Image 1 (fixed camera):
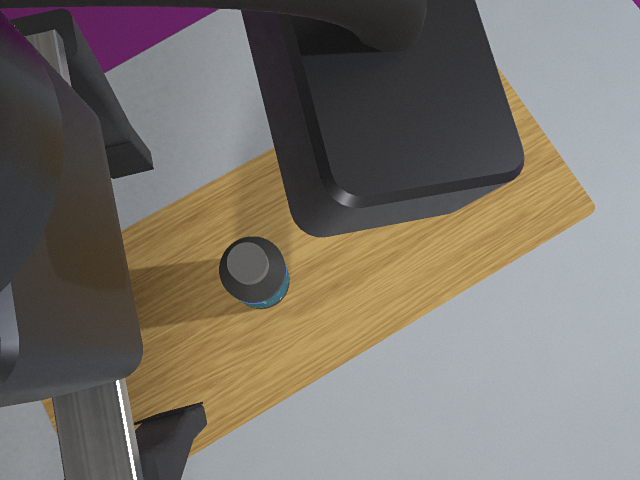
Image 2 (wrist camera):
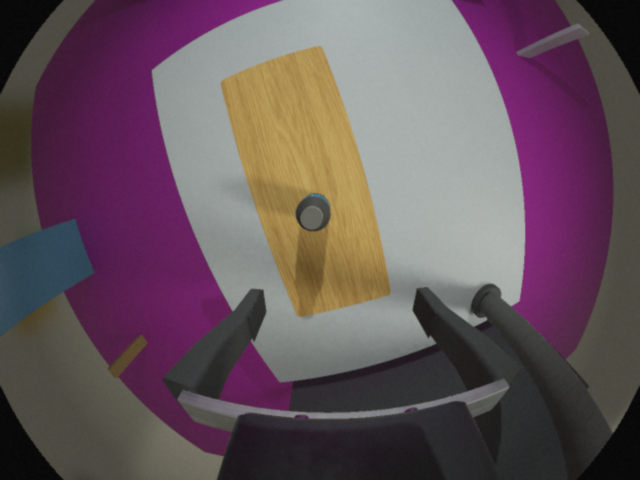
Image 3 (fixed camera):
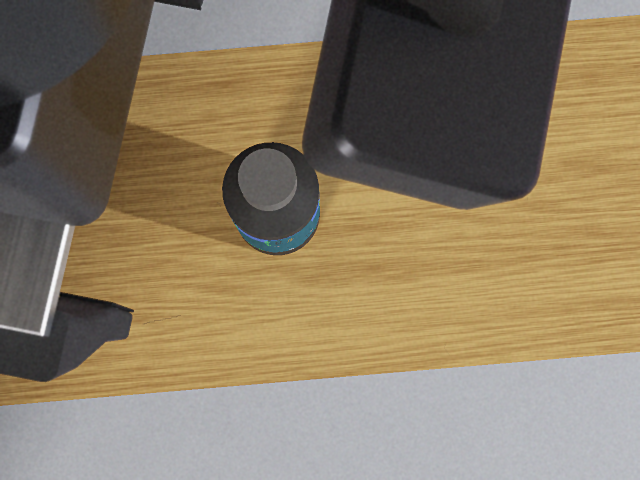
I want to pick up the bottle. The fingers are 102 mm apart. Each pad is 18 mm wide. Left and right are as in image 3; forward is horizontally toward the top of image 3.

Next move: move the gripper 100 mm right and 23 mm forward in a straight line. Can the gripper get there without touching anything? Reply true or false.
true
